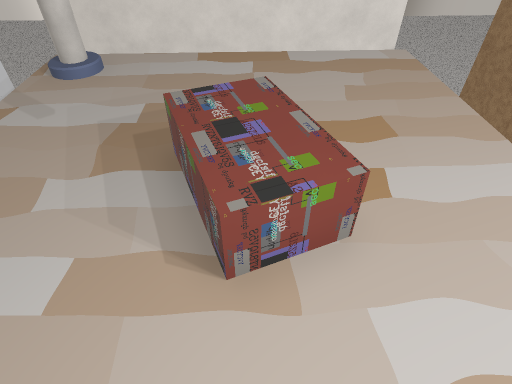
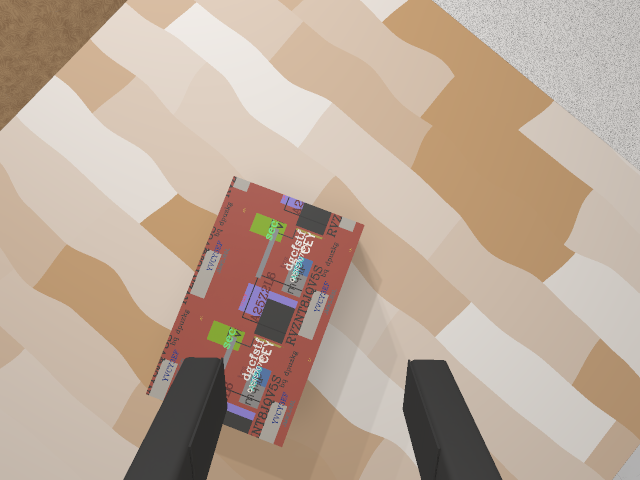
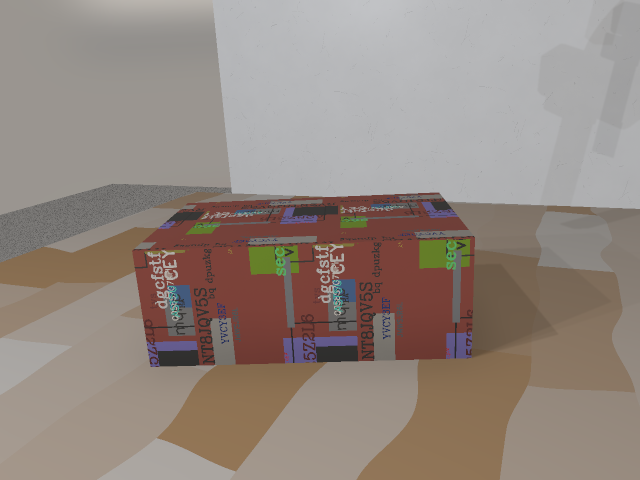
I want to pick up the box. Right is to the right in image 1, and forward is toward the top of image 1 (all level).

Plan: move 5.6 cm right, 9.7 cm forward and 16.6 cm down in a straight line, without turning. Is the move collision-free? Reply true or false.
true
